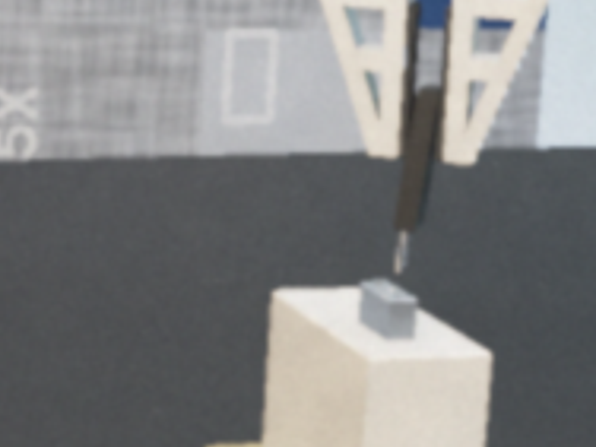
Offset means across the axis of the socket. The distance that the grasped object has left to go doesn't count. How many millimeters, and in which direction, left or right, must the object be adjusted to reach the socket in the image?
1.6 mm, left
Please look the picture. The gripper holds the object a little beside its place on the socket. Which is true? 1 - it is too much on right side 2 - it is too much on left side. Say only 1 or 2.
1
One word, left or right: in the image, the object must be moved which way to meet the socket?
left
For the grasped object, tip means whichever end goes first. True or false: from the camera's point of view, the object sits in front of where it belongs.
False
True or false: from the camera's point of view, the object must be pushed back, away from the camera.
False
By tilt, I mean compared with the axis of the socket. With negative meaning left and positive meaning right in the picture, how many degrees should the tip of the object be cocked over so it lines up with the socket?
6°
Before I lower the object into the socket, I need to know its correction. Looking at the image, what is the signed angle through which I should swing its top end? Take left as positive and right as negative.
6°
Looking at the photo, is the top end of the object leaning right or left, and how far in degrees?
Right, 6°
